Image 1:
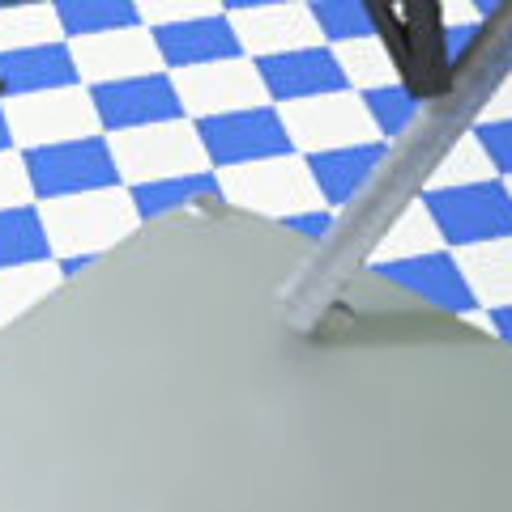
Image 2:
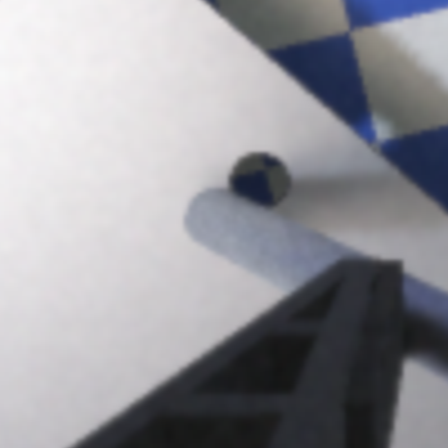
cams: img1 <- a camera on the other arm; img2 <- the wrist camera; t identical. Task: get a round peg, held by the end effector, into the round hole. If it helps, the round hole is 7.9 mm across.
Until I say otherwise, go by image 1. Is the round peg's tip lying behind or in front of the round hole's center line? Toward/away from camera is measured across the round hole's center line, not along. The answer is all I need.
In front

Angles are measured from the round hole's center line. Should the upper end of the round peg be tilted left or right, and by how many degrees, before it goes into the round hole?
Left, 29.3 degrees

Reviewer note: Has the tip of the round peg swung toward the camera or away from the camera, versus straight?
The tip has swung 5.7° toward the camera.

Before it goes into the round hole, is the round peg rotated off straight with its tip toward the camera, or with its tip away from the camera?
It's rotated with its tip toward the camera.
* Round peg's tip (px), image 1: (294, 313)
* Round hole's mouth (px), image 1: (330, 315)
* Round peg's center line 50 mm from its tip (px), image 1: (477, 72)
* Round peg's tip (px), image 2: (212, 216)
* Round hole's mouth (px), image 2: (260, 181)
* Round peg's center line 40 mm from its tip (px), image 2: (389, 306)
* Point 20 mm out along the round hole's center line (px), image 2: (254, 231)
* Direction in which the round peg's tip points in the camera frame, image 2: [-0.65, -0.21, 0.73]
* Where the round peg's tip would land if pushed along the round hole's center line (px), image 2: (214, 207)
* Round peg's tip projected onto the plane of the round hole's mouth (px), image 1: (294, 331)

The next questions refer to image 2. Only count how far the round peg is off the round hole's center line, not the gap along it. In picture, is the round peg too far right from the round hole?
No

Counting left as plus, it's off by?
5.1 mm
